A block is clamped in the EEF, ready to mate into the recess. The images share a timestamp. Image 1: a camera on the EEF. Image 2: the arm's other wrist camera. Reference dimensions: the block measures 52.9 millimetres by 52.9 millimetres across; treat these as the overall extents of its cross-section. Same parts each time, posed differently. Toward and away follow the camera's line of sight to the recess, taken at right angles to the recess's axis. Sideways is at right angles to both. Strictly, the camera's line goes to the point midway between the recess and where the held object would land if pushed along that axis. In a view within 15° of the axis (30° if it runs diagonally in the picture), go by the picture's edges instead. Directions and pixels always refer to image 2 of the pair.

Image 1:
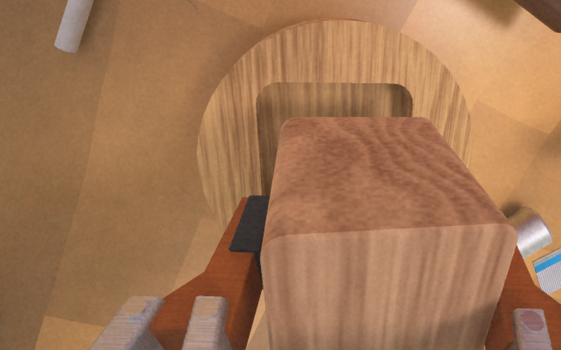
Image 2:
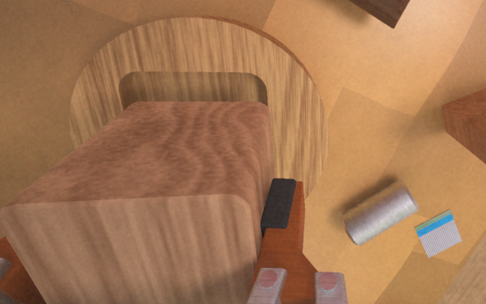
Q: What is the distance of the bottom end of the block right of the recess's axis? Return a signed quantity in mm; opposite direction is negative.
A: 7.1
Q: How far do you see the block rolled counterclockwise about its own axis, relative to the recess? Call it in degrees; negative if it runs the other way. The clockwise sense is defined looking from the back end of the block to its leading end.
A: 0
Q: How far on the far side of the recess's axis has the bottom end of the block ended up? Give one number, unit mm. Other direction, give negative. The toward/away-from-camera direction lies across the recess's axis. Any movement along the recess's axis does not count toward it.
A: 0.8
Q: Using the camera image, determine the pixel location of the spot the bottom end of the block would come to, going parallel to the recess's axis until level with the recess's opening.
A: [216, 144]

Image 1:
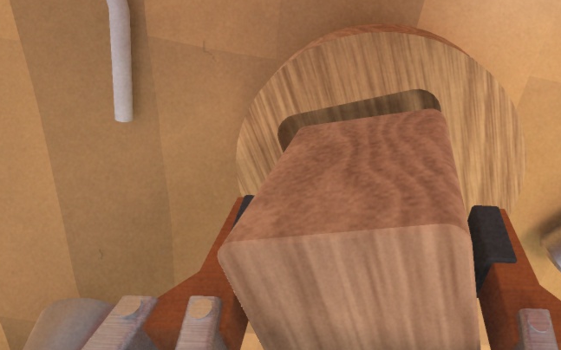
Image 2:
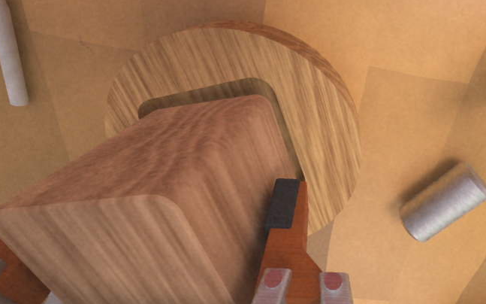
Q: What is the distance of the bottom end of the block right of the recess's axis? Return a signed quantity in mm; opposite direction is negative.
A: 2.7
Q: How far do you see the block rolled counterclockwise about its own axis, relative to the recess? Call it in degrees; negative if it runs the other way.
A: -1
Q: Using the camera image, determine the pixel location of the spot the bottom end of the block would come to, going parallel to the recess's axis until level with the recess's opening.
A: [234, 151]

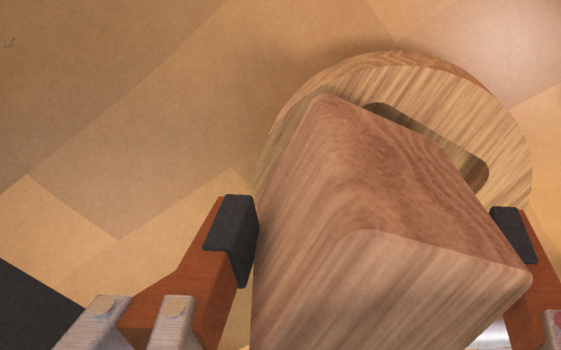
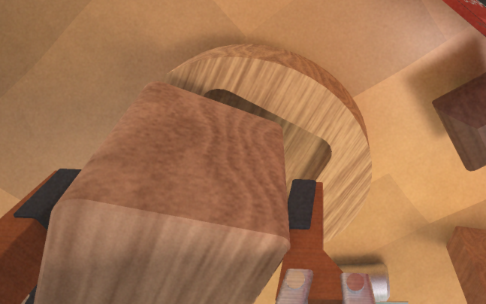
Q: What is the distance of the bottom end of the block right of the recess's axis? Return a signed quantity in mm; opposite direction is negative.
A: -20.0
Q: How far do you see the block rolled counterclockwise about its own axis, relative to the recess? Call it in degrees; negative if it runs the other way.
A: 2
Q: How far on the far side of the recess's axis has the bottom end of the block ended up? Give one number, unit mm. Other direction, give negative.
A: 0.0
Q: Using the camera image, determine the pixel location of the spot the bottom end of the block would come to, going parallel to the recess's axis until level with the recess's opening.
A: [207, 146]

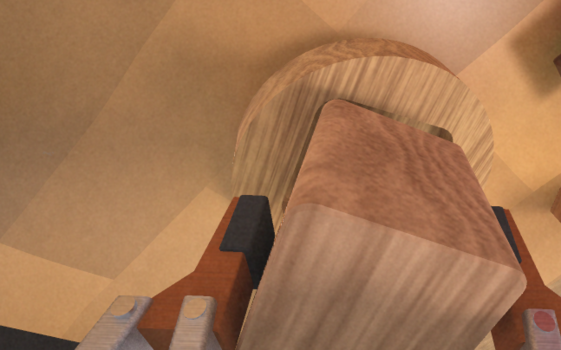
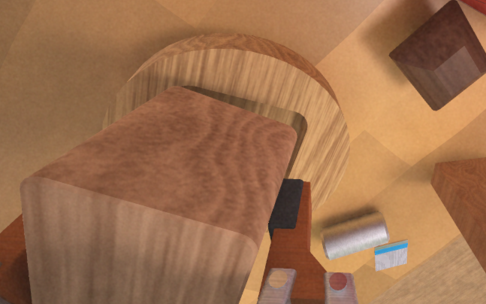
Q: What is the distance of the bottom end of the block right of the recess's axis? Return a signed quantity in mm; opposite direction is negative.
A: -3.7
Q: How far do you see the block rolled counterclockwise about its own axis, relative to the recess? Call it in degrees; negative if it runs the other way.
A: 0
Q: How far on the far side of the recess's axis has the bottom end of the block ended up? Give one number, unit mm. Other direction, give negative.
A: -6.6
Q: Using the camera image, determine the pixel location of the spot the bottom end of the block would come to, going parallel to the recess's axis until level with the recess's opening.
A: [227, 140]
